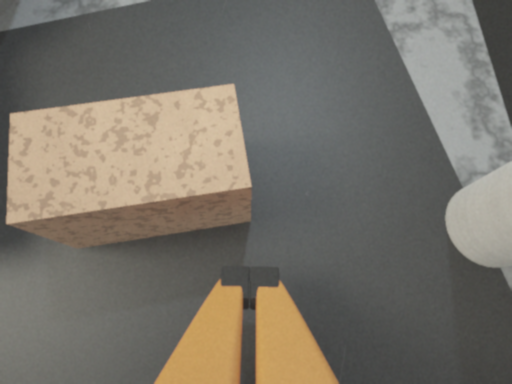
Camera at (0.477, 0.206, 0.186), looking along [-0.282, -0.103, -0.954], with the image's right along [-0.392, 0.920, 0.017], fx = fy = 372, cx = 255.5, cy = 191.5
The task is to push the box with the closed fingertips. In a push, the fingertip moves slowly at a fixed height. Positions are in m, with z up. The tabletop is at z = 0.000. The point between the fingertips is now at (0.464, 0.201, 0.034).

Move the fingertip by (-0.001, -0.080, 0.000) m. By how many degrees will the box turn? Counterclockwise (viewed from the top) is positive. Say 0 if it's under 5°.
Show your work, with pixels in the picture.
The push goes from (250, 272) to (77, 194).
In the picture, it goes mostly left.
The center of mass is at (147, 174). Projected to the push's height, it's at (143, 170).
The push's line passes below the center of mass.
Pushing left, below the center of mass, turns it clockwise.
Answer: -19

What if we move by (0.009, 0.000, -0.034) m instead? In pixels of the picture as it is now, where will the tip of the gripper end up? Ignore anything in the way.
(242, 295)

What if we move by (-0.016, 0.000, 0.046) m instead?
(271, 207)
